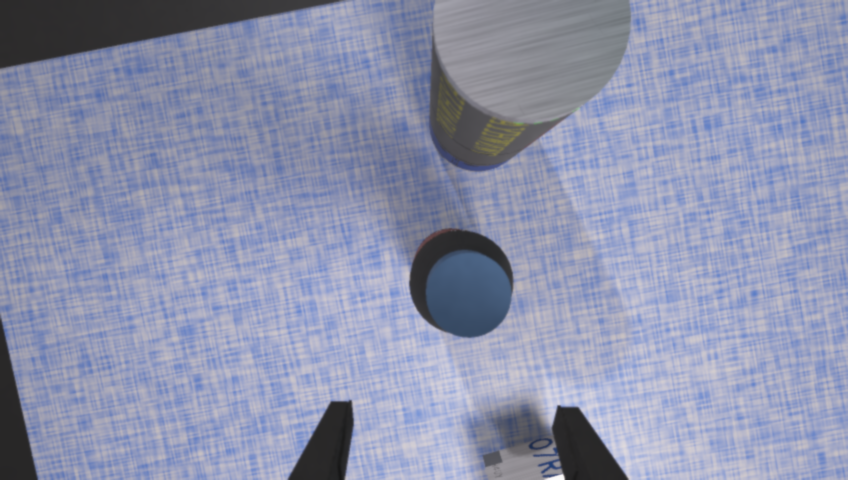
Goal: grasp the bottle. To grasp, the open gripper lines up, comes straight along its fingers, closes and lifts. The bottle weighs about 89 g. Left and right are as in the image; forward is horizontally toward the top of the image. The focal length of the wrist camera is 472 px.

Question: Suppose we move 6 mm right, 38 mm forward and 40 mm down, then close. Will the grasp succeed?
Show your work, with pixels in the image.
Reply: Open fingertips: (384, 273) and (542, 277)
Their height above the table: 81 mm
Way in: clear.
The fingers overlap it by 32 mm from their tips.
Width at the pads: 38 mm
Once gripped, the pads press on it about 25° from head-on.
Weight: about 89 g
Center of mass: (456, 274)
The pads can hold that.
Answer: Yes

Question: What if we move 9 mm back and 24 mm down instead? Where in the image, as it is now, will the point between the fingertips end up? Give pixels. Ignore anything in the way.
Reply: (449, 412)

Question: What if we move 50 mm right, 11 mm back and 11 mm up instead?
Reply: (634, 469)

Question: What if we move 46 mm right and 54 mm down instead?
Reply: (555, 362)

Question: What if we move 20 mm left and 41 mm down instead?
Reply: (395, 372)
